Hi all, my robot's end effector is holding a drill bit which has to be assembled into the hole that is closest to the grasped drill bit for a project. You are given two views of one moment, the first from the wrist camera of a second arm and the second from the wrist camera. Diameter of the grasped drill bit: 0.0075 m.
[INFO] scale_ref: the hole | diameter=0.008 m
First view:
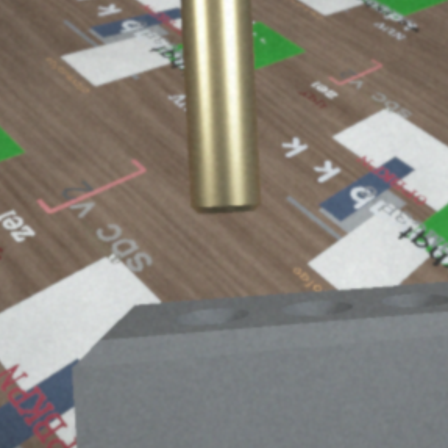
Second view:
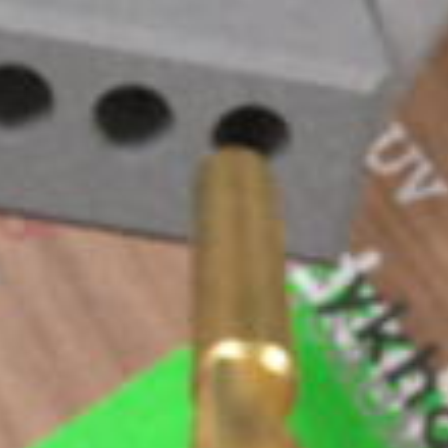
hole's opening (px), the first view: (212, 316)
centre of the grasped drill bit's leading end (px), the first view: (226, 212)
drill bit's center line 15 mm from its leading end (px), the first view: (219, 71)
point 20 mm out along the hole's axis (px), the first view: (202, 130)
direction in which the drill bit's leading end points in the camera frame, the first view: [0.05, 1.00, 0.01]
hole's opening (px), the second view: (250, 142)
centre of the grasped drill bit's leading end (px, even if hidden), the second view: (233, 183)
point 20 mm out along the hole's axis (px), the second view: (259, 244)
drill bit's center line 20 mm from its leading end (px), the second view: (239, 302)
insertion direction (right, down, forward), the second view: [-0.06, -0.30, 0.95]
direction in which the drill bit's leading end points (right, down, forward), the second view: [-0.06, -0.30, 0.95]
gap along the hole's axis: 11.1 mm
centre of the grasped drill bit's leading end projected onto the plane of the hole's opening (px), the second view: (230, 131)
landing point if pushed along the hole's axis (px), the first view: (231, 316)
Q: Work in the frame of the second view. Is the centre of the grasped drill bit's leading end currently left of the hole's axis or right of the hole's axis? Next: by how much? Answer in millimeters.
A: 1.9 mm left
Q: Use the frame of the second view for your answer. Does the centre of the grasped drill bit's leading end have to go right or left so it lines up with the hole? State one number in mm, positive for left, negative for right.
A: -1.9
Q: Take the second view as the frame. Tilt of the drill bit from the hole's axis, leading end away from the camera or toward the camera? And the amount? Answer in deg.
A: 0°
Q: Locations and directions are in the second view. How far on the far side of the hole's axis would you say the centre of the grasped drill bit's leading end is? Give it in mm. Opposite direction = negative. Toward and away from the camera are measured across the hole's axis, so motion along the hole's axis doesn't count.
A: -1.4
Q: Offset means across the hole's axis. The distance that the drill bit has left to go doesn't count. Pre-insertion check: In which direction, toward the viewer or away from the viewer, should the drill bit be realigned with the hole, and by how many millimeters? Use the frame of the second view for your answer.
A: Away from the viewer, 1.4 mm
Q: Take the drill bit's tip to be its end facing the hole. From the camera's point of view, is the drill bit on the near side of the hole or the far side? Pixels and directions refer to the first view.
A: The near side.
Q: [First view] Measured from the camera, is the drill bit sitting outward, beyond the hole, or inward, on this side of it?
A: Inward
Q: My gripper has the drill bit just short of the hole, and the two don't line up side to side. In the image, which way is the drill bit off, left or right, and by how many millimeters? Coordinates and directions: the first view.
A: Right, 2.1 mm
